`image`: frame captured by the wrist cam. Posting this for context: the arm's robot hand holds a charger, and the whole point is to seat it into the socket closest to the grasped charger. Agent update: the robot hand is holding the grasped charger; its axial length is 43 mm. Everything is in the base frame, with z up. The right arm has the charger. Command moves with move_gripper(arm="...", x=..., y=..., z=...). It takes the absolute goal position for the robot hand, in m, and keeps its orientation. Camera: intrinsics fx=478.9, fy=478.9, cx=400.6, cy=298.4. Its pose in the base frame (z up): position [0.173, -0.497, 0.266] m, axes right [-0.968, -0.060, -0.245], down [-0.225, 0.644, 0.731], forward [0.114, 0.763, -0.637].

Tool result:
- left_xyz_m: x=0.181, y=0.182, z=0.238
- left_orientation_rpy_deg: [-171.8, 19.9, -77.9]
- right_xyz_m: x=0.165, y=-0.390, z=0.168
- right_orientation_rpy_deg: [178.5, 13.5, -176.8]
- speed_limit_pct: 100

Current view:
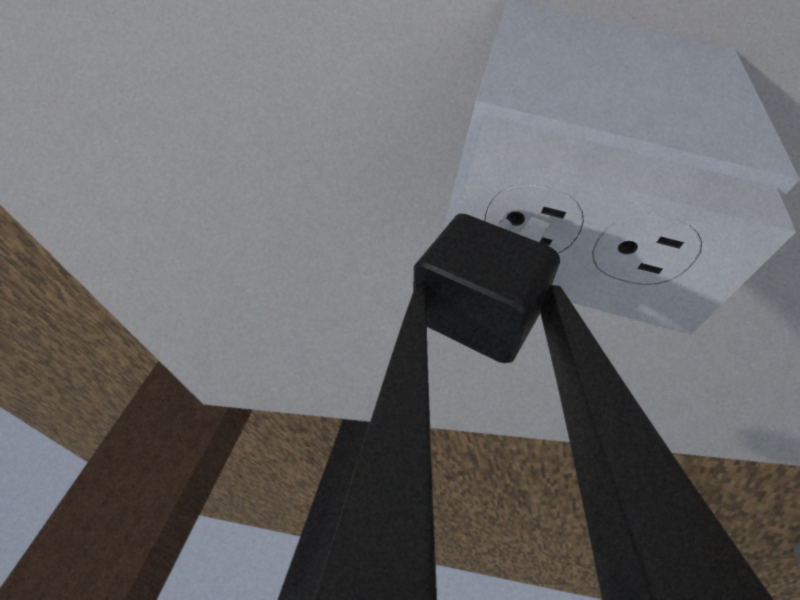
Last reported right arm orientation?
[178.5, 13.5, -176.8]

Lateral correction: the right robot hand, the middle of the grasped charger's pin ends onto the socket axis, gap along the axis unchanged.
move_gripper(arm="right", x=0.162, y=-0.389, z=0.168)

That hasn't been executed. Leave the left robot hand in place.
move_gripper(arm="left", x=0.181, y=0.182, z=0.238)
